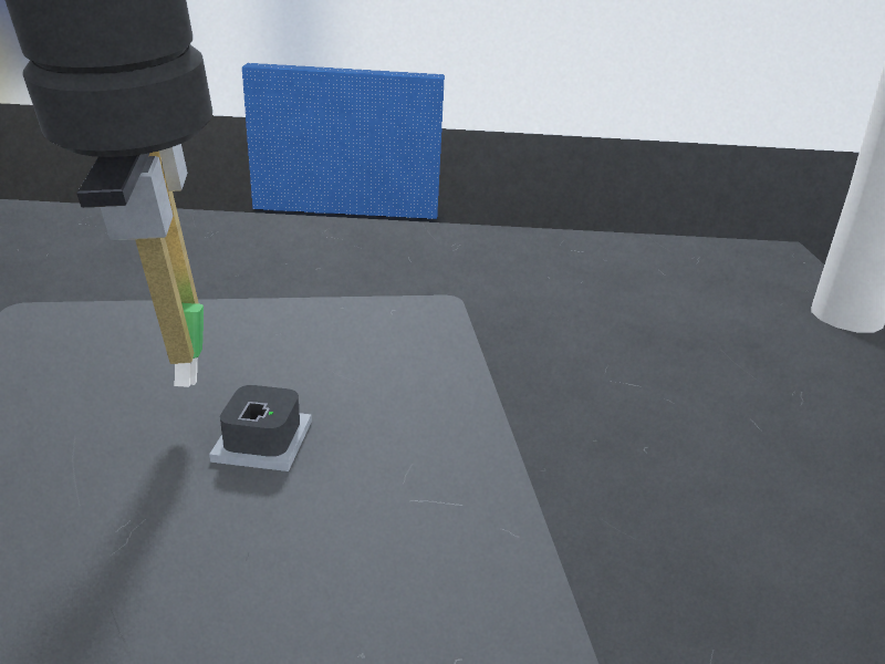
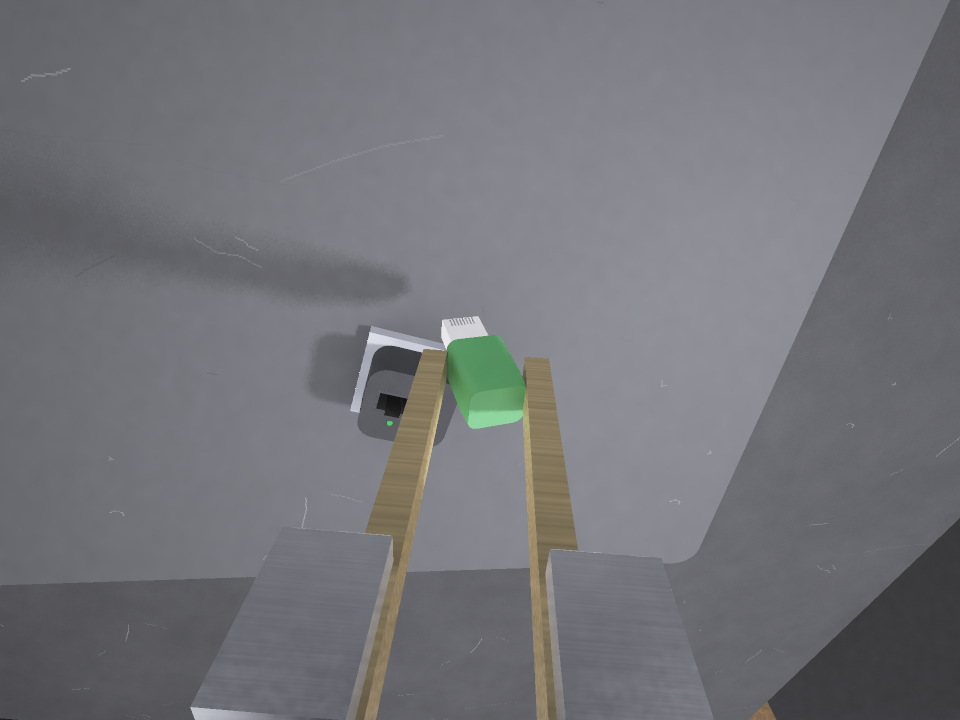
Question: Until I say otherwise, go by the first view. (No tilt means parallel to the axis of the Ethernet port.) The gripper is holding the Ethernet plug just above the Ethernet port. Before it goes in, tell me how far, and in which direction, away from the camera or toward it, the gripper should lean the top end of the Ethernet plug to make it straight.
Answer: 12 degrees, toward the camera
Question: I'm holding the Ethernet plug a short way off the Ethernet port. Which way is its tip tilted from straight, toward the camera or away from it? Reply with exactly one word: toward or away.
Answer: toward
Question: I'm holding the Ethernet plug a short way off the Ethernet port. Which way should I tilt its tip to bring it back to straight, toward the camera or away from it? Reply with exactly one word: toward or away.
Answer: away
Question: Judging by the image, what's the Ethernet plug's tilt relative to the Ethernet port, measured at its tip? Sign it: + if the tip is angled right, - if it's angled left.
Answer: -9°
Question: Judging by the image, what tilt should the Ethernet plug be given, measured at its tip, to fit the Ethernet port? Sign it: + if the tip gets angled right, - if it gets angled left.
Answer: 9°
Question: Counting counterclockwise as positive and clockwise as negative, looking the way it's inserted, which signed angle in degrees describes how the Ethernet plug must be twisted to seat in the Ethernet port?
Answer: -15°
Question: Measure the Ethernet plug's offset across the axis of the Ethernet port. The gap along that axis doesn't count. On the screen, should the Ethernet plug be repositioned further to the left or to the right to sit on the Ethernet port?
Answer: It should be repositioned further to the right.
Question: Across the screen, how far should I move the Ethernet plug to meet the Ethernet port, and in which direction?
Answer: 29 mm to the right
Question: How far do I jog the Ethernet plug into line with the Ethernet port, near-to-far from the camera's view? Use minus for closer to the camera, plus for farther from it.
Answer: -27 mm
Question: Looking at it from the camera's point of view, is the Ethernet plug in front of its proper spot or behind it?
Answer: behind
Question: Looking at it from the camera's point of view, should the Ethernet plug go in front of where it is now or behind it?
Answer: front
